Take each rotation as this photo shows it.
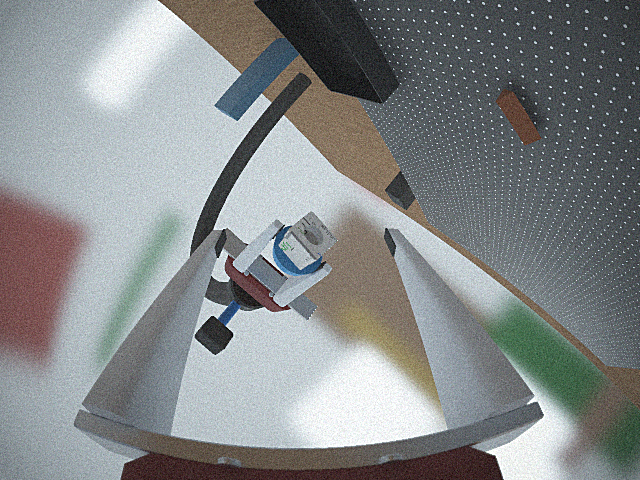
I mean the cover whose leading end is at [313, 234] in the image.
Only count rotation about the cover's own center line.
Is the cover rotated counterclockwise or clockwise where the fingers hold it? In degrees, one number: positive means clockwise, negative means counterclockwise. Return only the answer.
9
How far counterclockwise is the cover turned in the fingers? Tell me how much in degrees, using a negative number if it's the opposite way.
-9
